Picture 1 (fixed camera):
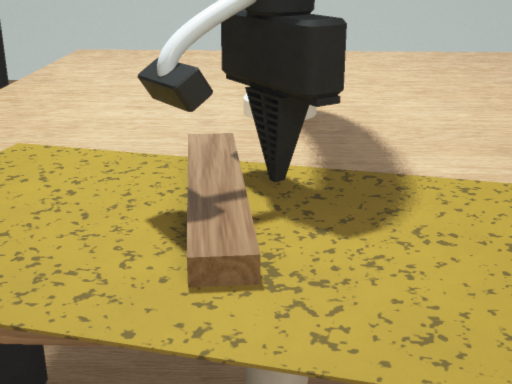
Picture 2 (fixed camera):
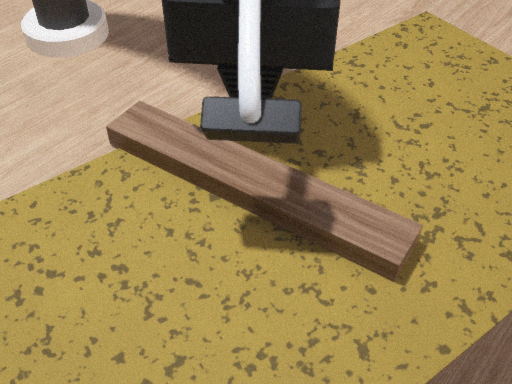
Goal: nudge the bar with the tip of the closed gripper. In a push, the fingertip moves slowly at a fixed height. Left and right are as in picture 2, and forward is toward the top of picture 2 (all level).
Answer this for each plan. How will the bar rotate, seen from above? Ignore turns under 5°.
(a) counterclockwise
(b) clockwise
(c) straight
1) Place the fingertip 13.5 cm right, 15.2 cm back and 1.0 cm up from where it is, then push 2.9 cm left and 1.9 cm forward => c
